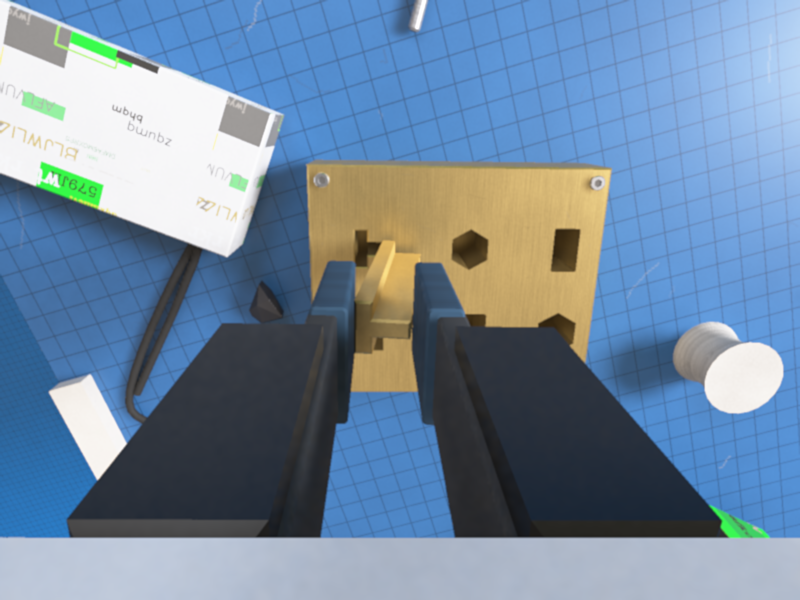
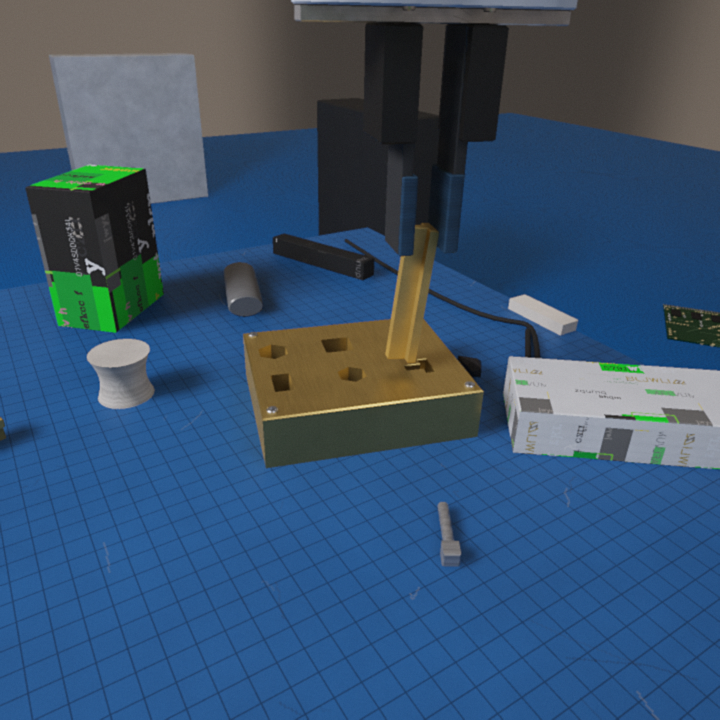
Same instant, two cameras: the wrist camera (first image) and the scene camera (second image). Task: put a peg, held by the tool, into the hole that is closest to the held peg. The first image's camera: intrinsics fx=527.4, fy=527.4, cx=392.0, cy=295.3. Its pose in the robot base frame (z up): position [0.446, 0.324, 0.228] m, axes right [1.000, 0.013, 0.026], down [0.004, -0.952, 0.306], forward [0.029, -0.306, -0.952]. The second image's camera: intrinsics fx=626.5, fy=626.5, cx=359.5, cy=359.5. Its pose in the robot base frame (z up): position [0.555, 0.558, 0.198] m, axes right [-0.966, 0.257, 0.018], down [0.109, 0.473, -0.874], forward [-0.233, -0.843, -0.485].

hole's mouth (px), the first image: (373, 249)
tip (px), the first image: (401, 259)
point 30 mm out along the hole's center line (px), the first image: (372, 269)
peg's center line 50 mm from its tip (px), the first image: (390, 300)
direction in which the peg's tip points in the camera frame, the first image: [0.08, -0.30, 0.95]
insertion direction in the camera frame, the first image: [-0.03, -0.31, 0.95]
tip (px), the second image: (398, 357)
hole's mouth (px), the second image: (418, 366)
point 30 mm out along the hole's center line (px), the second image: (421, 316)
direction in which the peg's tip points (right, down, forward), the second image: [-0.12, 0.88, 0.46]
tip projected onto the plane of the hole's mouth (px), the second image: (398, 366)
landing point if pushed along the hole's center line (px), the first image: (400, 255)
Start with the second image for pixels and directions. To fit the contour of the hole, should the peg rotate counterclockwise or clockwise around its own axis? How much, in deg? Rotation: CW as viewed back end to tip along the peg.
counterclockwise, 1°
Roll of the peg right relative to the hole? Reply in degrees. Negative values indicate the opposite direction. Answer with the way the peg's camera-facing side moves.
-1
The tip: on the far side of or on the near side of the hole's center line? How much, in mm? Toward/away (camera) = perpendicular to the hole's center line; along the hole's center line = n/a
near side, 1.4 mm
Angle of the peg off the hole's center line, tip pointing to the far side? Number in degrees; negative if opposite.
-2
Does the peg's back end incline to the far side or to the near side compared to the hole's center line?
far side
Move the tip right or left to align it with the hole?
right
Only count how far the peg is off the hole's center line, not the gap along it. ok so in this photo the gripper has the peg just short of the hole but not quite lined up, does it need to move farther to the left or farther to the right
farther to the right
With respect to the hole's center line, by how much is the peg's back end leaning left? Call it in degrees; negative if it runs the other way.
-6
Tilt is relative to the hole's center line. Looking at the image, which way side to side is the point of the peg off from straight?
Left
